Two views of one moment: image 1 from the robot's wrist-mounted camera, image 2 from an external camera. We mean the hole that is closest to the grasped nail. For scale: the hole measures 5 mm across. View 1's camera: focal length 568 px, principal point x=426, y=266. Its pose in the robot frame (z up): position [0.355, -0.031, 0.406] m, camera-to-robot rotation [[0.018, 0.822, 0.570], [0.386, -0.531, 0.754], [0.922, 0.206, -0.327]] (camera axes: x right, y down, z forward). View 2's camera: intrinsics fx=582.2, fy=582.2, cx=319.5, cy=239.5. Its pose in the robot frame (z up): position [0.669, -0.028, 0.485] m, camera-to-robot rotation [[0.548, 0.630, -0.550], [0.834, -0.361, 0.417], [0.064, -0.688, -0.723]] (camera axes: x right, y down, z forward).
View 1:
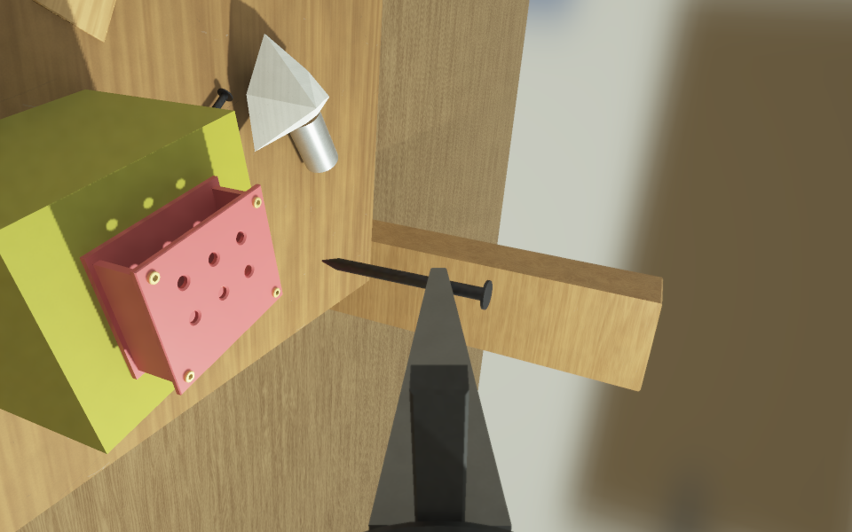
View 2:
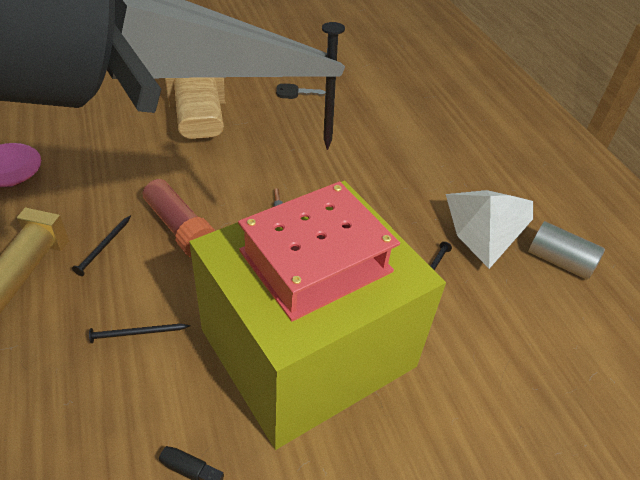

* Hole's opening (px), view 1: x=241, y=237
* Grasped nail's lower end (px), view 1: x=322, y=260
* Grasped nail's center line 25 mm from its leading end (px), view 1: x=380, y=272
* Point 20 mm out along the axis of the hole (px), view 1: x=282, y=247
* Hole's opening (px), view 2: x=329, y=206
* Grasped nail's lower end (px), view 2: x=327, y=149
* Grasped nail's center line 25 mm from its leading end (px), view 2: x=329, y=108
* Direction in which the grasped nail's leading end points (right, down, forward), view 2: [-0.03, 0.71, 0.71]
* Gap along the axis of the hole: 41 mm
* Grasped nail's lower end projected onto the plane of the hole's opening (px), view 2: x=322, y=207
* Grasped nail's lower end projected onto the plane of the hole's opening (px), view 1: x=234, y=240
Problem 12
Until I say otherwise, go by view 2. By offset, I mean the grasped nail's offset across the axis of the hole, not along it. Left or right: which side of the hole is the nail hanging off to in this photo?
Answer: left
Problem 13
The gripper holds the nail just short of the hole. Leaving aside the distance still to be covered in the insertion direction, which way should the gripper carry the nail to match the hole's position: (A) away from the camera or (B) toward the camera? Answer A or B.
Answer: A
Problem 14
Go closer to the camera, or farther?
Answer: Farther.
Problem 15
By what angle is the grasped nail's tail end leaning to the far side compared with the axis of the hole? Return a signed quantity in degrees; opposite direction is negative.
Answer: 1
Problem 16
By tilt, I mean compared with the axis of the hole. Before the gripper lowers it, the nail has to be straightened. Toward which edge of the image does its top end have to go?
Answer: Right
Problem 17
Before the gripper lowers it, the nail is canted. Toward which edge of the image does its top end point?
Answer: Left
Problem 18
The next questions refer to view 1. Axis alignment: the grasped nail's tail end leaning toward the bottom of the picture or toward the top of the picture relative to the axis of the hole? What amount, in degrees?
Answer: Up, 1°
